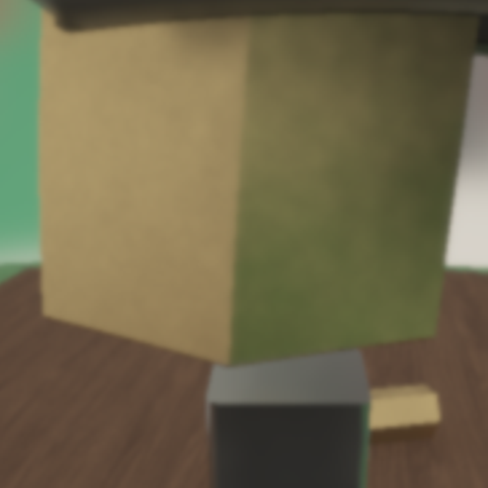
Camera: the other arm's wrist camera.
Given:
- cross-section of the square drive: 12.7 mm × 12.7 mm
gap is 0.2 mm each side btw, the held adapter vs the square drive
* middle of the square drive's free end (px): (288,372)
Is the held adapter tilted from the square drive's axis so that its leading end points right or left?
left
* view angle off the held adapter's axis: 73 degrees
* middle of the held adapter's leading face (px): (243,292)
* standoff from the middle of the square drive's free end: 7.9 mm
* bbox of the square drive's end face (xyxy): [204, 347, 372, 404]
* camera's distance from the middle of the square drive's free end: 6.9 cm
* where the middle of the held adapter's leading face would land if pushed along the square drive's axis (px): (244,390)
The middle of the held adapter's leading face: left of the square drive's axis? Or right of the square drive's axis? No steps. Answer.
left
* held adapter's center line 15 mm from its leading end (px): (256,92)
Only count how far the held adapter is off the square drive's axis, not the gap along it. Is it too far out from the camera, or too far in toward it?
Too far in toward the camera, 3.7 mm.
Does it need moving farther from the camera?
Yes.
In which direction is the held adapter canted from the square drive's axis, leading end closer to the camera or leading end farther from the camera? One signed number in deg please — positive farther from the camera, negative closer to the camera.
+2
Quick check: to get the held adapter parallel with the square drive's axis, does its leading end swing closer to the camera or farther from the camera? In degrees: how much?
closer, 2 degrees
